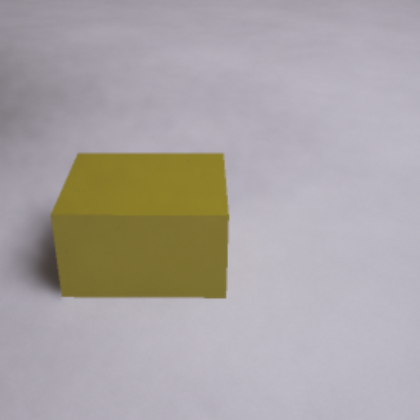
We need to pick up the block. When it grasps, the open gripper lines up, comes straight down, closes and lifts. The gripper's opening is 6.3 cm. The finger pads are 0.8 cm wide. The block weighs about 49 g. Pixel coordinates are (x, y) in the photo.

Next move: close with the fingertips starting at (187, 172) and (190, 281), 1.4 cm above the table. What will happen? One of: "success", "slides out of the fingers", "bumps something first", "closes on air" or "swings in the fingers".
success
